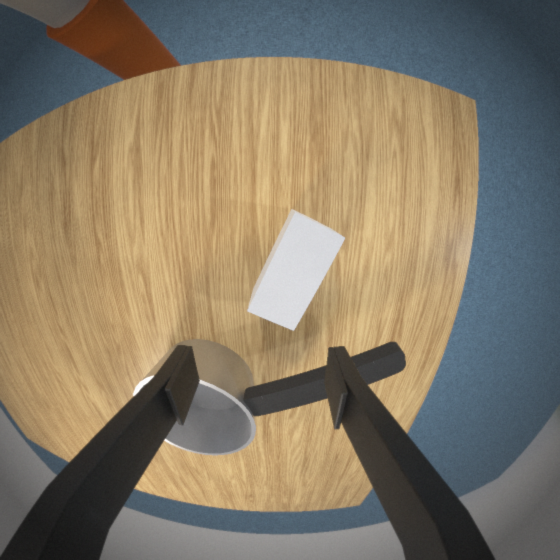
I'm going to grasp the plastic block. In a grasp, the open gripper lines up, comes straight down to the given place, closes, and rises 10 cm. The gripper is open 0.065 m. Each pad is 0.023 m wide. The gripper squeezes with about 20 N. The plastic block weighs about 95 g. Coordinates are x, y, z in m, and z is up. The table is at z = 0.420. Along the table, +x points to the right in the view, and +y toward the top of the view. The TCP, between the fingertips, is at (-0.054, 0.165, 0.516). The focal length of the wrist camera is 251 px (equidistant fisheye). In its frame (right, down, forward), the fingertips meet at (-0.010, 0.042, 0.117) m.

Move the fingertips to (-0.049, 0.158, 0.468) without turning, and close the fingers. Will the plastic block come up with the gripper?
No
